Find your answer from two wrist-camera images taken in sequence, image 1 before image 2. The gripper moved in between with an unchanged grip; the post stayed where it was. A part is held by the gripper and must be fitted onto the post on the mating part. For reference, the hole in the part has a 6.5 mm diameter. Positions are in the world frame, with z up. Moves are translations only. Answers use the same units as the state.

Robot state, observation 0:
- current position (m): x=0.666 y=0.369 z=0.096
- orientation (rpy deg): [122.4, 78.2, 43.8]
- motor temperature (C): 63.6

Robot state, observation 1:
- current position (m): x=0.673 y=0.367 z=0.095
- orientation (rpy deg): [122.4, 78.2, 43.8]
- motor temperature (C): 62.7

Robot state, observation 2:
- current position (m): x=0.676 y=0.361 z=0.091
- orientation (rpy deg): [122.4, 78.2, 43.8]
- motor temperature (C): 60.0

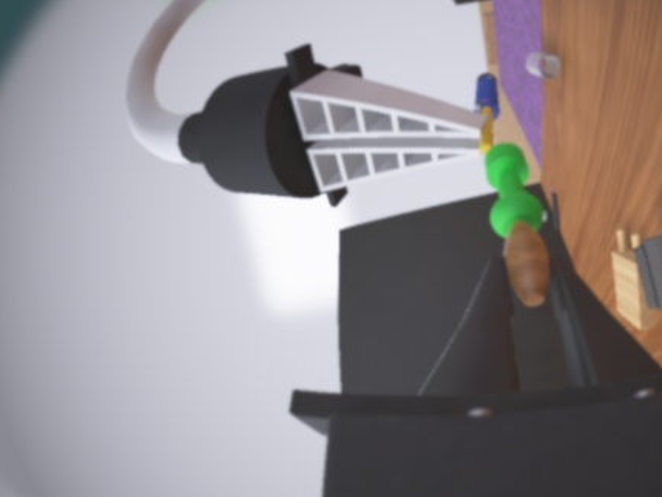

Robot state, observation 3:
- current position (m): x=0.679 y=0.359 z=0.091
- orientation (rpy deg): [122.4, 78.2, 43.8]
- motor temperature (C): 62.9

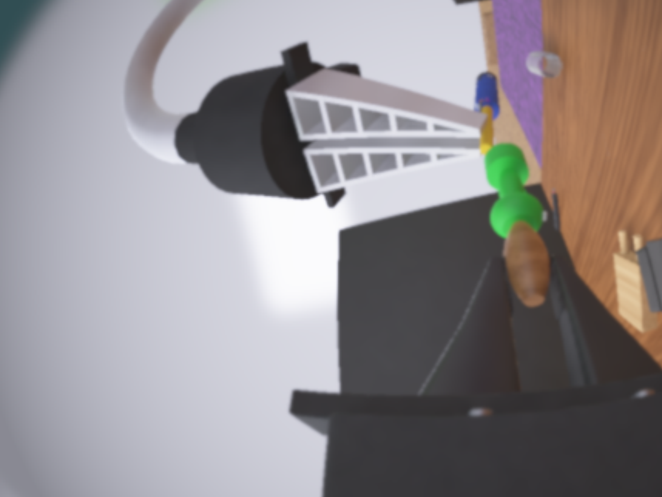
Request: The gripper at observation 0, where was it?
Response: x=0.666 y=0.369 z=0.096
